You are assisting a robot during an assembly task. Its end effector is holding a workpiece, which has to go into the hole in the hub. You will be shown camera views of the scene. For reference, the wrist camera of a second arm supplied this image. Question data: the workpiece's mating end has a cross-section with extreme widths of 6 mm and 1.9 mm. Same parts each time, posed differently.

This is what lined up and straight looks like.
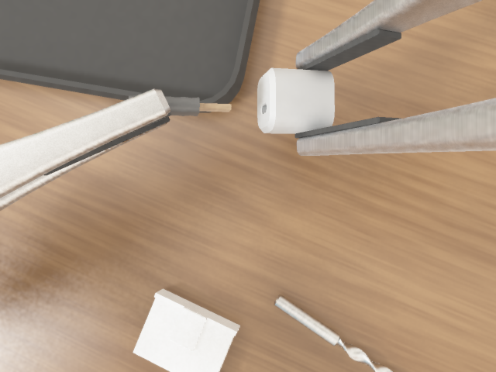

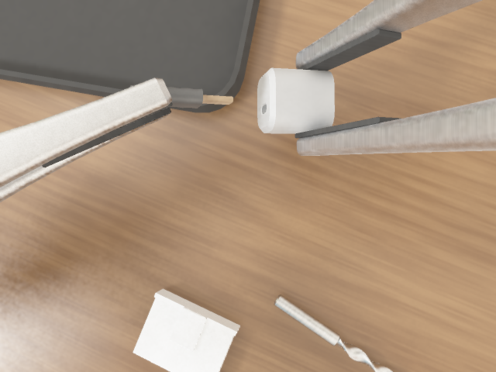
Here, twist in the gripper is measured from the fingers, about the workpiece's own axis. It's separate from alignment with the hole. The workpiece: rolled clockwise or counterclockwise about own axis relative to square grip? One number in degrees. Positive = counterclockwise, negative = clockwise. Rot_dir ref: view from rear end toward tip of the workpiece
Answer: 0
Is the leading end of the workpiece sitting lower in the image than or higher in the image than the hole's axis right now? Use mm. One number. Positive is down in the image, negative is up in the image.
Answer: -2.4
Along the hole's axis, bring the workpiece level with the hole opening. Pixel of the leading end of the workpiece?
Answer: (263, 101)

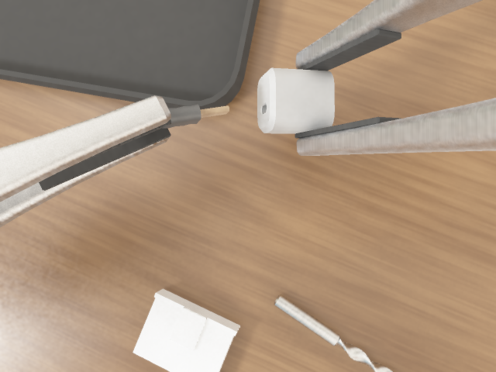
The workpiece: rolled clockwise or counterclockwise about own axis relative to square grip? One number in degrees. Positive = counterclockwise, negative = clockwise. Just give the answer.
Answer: -8
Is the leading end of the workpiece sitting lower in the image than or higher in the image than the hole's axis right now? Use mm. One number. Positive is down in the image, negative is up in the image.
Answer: +0.7
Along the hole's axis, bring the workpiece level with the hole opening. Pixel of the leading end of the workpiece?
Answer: (260, 110)

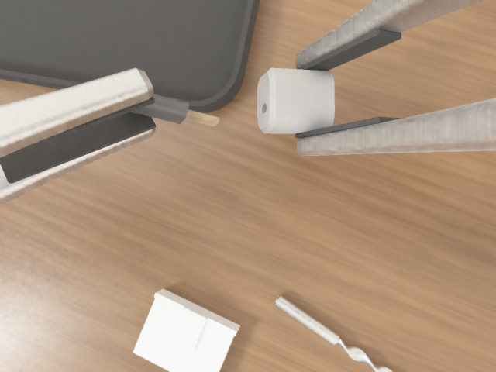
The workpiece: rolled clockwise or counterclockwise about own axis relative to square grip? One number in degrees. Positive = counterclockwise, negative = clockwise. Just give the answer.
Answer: -13
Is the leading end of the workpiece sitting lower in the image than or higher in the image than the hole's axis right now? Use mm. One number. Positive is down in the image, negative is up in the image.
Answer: +4.6
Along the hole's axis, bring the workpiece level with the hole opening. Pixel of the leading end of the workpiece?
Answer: (267, 123)

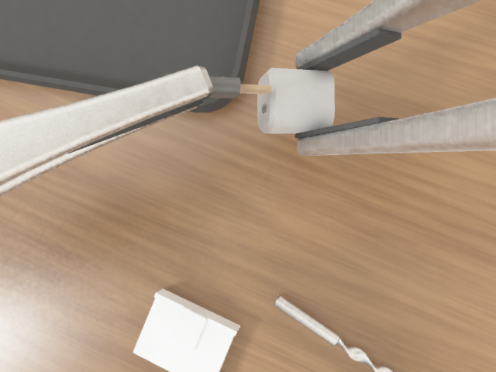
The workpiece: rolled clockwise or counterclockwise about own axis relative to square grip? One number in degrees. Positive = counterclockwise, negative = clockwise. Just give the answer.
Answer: 0
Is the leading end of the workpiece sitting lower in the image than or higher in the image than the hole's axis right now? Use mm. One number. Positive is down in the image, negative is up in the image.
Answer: -6.1
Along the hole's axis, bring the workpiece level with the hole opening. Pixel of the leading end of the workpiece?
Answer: (271, 90)

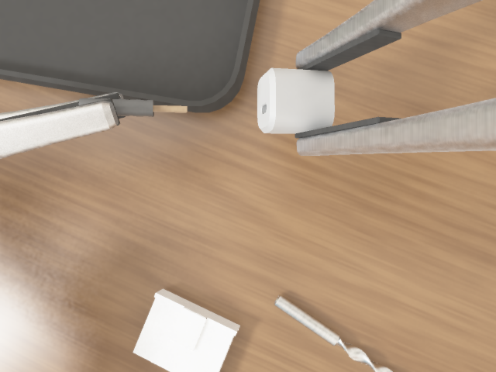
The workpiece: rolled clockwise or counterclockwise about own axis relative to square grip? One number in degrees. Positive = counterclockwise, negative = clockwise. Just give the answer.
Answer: +13
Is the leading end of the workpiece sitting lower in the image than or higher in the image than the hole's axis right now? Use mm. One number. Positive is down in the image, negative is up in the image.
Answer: +0.8
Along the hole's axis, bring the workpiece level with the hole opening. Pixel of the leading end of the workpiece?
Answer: (262, 111)
